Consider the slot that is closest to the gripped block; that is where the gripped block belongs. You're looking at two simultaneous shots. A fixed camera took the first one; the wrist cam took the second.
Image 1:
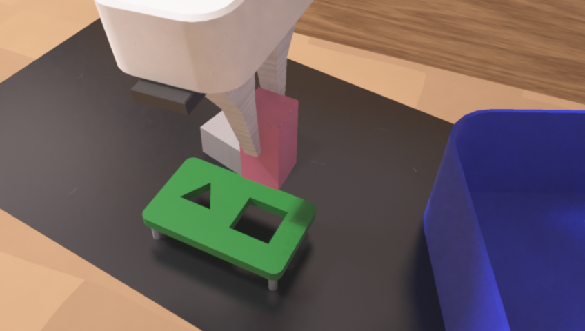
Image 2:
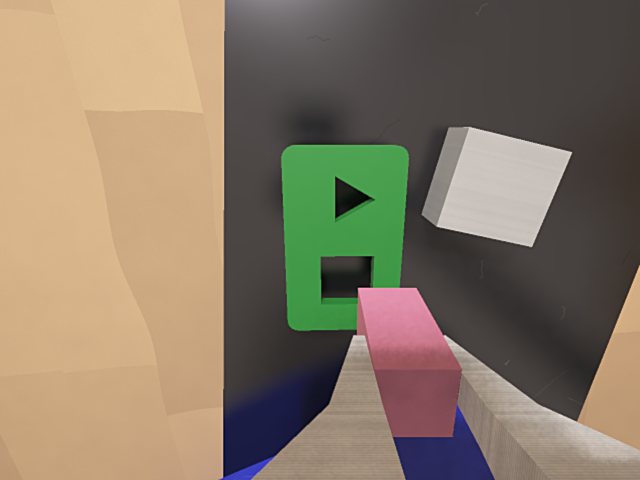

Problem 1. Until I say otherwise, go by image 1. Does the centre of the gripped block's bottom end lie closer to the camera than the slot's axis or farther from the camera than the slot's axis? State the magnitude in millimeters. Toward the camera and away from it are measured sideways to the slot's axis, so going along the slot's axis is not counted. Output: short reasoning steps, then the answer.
Image 1: tip at (269, 169), slot at (258, 219)
Image 2: tip at (385, 313), slot at (347, 280)
Let g be the gap along the axis, d the offset away from image 1's camera, and s the offset to the right in image 1
s ≈ 5.7 mm
In image 1 it looks 26.3 mm out along the axis: 0.61 g + 0.79 d - 0.01 s = 26.3
In image 2 it looks 11.8 mm across the axis (right is positive): 0.96 d + 0.27 s = 11.8
Solving: g = 29.4 mm, d = 10.7 mm
So: farther, 10.7 mm
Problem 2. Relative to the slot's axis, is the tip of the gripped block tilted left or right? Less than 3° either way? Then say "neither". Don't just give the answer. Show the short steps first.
Tip at (269, 169)
30 mm back along its center line: (268, 129)
If it were straight, that would be at (269, 128)
The difference has a component of 1.0 px left
At about 2.03 px/mm, that's 1.0 / 2.03 = 0.5 mm
Its back end leans asin(0.5 / 30) = 1° that way, so its tip points right
So: neither
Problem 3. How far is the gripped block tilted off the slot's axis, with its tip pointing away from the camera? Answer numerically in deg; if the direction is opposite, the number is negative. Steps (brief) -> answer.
Tip at (269, 169)
30 mm back along its center line: (268, 129)
If it were straight, that would be at (269, 128)
The difference has a component of 1.1 px closer to the camera
At about 1.41 px/mm, that's 1.1 / 1.41 = 0.8 mm
Its back end leans asin(0.8 / 30) = 2° that way, so its tip points farther from the camera
So: 2
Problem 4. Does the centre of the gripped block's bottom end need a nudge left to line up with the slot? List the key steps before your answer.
Tip at (269, 169), slot at (258, 219)
Gap along the axis ≈ 29.5 mm
Pushed straight in, it lands at (268, 204)
Its miss has a component of 10.1 px right
Scale that way ≈ 1.79 px/mm
Offset = 10.1 / 1.79 = 5.6 mm
So: yes
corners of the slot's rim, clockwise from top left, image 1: (249, 197), (288, 212), (268, 244), (228, 227)
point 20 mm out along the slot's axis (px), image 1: (258, 196)
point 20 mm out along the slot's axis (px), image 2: (351, 301)
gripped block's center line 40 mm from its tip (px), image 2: (410, 389)
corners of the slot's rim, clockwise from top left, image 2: (320, 256), (374, 255), (372, 303), (320, 304)
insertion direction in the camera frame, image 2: [-0.03, -0.31, 0.95]
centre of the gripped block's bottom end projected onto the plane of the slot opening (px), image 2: (373, 280)
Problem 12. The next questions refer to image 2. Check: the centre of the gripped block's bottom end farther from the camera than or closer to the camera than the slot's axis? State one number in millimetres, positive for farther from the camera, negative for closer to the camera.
3.6
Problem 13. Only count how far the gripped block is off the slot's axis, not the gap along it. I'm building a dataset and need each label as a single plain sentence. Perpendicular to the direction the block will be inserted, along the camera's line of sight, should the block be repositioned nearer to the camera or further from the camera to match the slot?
It should be repositioned nearer to the camera.
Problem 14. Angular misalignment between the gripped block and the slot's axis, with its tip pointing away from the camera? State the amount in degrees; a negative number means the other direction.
1
